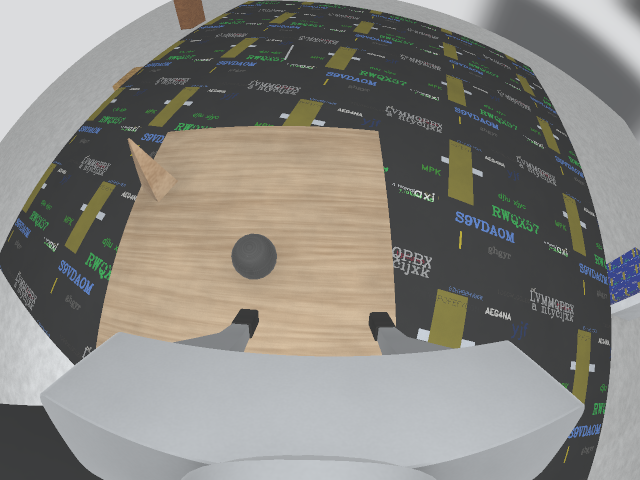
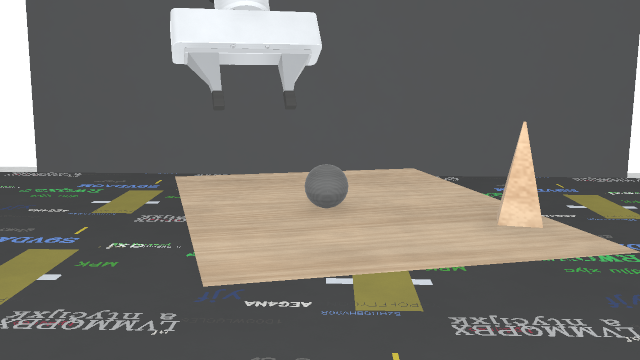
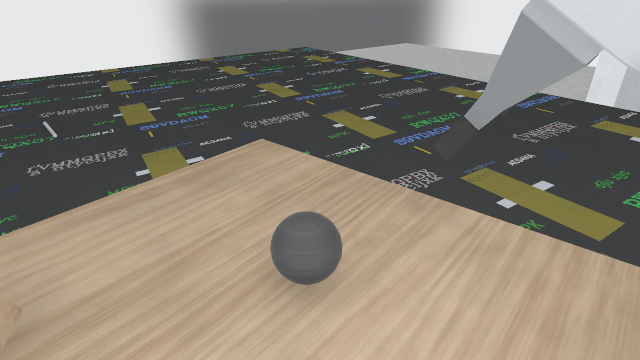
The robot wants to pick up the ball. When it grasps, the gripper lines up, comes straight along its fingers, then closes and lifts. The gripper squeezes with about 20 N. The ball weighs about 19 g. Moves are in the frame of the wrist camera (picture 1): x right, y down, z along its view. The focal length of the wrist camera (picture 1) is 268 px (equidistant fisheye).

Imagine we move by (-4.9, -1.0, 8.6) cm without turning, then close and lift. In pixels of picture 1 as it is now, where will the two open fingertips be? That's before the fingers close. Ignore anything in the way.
(226, 274) and (293, 277)

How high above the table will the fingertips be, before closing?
1.3 cm

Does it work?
No

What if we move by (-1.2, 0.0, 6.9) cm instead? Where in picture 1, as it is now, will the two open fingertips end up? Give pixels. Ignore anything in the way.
(262, 291) and (337, 294)

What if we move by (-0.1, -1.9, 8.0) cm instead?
(279, 266) and (351, 268)
